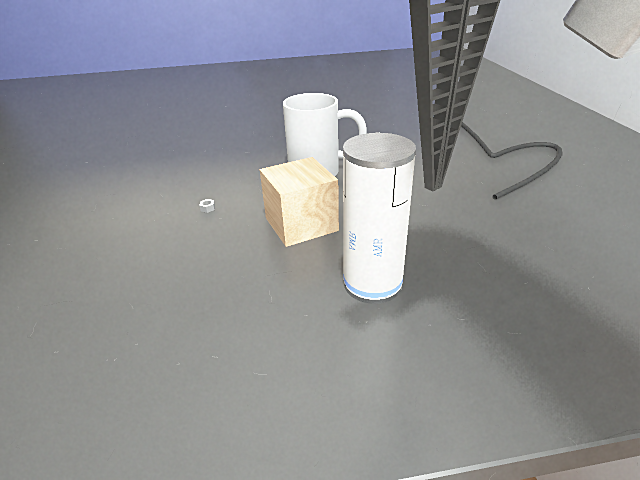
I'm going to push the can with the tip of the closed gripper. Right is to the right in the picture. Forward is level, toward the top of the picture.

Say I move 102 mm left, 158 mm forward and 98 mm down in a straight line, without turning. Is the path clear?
No.
